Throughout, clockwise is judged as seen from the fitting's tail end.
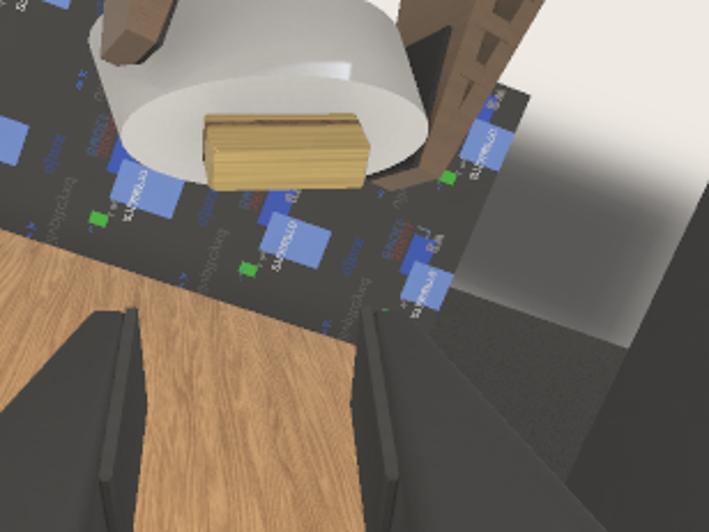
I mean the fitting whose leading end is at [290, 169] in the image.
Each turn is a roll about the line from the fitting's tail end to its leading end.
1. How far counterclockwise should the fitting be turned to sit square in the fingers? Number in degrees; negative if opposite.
26
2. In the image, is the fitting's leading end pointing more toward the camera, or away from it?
toward
